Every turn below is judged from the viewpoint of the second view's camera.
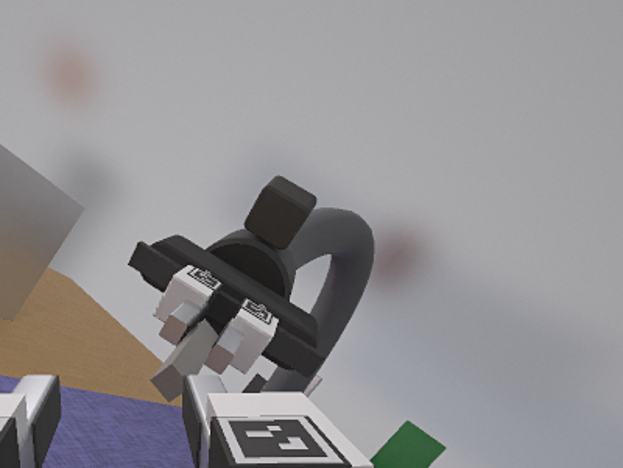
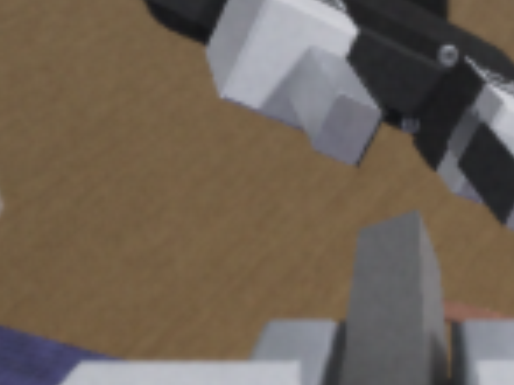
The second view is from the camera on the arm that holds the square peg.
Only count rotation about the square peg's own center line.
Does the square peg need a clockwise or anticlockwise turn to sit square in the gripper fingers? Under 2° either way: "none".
clockwise
